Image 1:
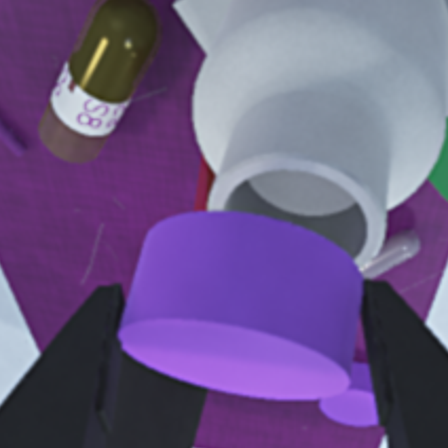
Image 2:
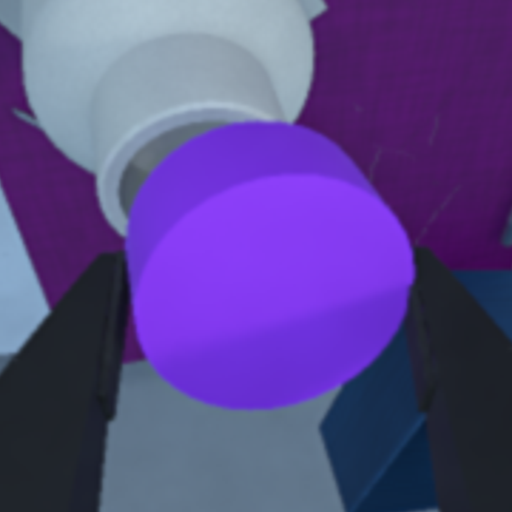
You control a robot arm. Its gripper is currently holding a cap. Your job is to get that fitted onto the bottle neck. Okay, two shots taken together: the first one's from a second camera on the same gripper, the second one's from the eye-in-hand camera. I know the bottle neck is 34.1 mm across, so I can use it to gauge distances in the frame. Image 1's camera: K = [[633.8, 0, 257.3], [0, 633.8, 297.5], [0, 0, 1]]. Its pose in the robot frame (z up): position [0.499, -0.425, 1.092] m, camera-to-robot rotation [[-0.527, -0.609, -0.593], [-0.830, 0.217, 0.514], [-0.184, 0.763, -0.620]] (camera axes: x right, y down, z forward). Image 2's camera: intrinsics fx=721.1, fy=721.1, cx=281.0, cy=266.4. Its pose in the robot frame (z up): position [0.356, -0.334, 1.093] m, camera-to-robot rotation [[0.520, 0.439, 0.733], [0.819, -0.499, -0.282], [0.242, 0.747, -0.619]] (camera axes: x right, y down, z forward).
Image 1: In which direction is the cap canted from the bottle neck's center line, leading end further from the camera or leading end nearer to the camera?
Nearer
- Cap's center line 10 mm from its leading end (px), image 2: [266, 271]
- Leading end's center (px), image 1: [253, 268]
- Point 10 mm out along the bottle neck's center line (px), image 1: [285, 266]
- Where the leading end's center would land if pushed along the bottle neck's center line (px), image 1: [265, 221]
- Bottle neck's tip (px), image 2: [203, 188]
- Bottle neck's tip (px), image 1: [294, 227]
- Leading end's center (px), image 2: [252, 237]
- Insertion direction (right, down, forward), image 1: [0.18, -0.76, 0.62]
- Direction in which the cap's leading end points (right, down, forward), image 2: [-0.24, -0.54, 0.81]
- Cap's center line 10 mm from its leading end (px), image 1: [242, 319]
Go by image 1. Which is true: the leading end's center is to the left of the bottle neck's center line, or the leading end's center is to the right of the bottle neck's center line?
Left
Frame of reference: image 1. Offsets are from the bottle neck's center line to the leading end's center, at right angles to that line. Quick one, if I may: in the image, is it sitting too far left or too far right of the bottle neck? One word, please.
left
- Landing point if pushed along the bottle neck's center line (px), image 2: [236, 185]
